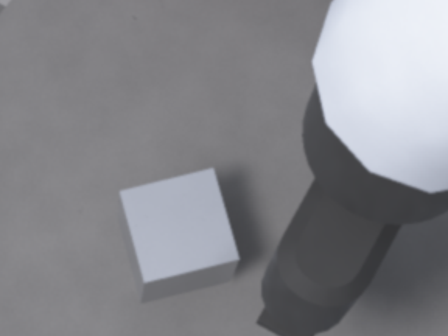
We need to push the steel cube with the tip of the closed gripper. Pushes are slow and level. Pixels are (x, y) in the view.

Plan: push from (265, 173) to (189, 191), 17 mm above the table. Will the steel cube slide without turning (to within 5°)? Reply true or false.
false
